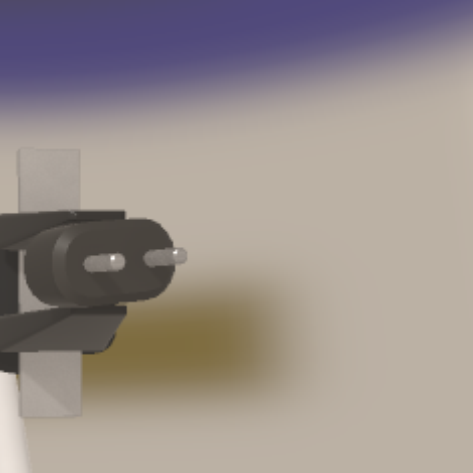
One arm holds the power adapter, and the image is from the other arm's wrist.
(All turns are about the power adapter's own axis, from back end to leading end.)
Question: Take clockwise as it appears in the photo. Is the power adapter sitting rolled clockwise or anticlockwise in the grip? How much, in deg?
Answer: Anticlockwise, 6°
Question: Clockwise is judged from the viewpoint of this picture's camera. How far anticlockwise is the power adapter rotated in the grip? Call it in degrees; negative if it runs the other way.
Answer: 6
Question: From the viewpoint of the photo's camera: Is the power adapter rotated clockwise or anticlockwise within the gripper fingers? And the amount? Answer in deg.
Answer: Anticlockwise, 6°
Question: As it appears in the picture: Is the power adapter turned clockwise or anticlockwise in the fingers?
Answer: Anticlockwise
